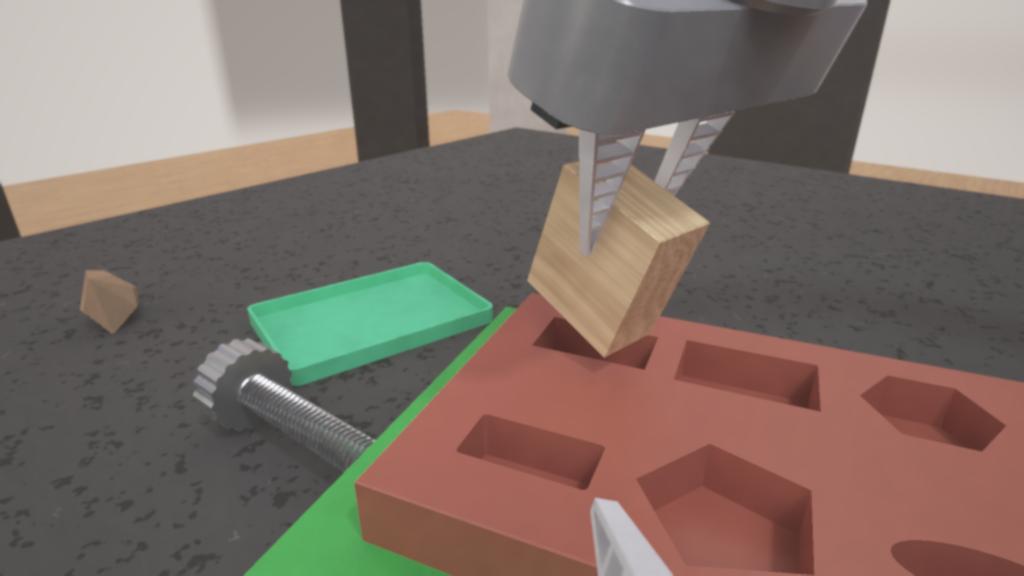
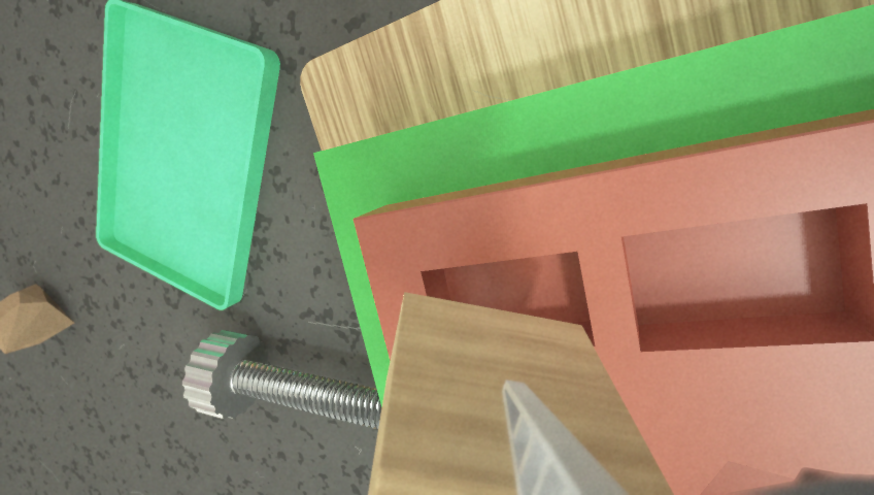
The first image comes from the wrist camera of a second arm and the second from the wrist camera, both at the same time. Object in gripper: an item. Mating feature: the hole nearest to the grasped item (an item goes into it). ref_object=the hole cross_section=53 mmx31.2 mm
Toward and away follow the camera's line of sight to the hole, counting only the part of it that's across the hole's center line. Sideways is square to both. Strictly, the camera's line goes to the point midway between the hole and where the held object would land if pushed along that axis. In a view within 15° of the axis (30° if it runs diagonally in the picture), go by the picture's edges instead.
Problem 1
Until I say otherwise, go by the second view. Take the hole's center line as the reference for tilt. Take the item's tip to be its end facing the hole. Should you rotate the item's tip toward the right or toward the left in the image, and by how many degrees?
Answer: Toward the right, 21°
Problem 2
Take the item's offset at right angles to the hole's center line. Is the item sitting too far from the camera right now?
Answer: Yes
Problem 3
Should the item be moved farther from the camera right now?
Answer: No
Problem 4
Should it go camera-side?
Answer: Yes.
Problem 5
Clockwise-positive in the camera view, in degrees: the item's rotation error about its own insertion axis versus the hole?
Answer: 27°
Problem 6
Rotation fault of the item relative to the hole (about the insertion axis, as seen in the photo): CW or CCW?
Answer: CW
